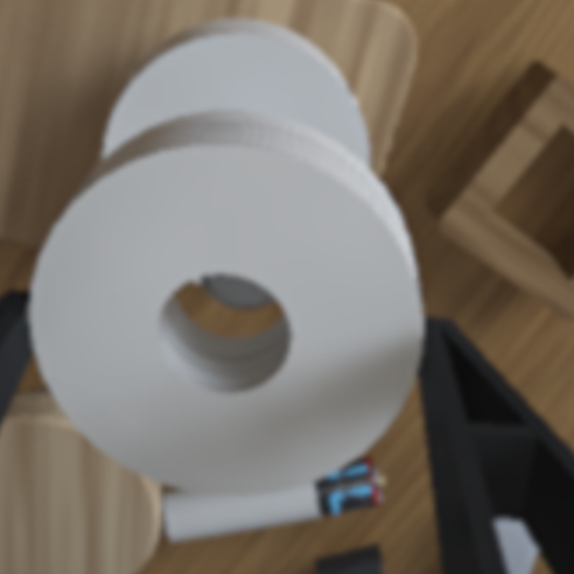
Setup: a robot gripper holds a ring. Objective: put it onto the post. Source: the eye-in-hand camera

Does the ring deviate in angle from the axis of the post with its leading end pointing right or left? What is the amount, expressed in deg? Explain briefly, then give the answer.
Leading end at (233, 283)
10 mm back along its center line: (226, 320)
If it were straight, that would be at (235, 319)
The difference has a component of 9.1 px left
At about 8.79 px/mm, that's 9.1 / 8.79 = 1.0 mm
Its tail end leans asin(1.0 / 10) = 6° that way, so its leading end points right
Answer: 6° right
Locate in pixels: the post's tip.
(245, 272)
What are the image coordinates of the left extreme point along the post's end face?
(208, 274)
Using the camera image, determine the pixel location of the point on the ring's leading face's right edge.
(413, 277)
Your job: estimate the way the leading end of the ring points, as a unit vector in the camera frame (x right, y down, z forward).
[0.00, -0.32, 0.95]
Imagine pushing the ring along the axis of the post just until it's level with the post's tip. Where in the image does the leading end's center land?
(232, 271)
